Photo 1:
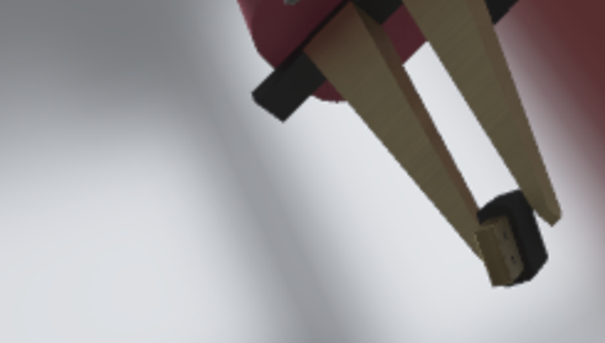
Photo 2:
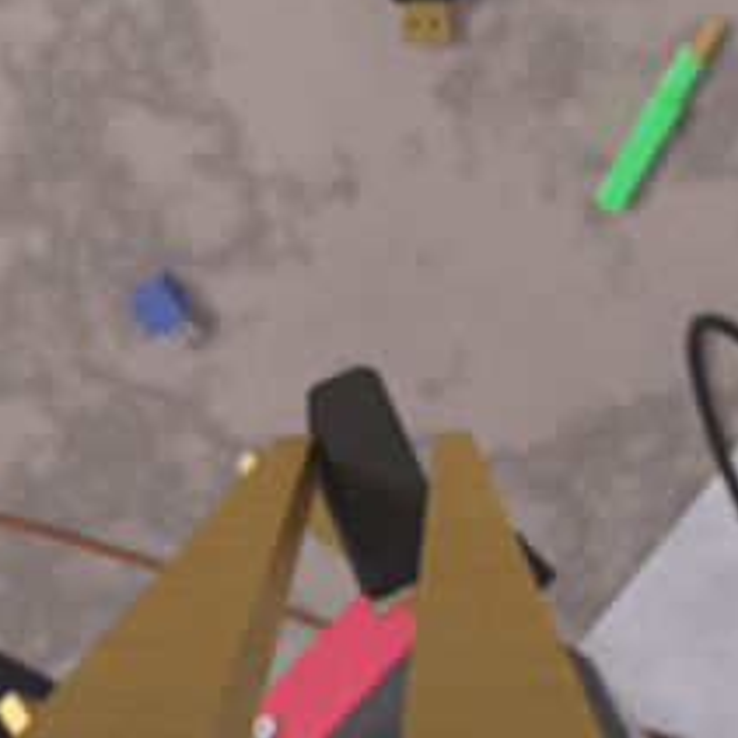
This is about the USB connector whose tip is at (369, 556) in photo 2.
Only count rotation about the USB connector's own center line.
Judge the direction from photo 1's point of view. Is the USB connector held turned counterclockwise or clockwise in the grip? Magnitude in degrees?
Clockwise, 24°

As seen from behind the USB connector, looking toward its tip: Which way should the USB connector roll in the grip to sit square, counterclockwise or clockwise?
Clockwise

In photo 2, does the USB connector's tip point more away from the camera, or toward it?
Away

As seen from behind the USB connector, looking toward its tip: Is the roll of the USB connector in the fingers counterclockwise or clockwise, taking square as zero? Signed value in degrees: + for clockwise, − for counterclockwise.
-24
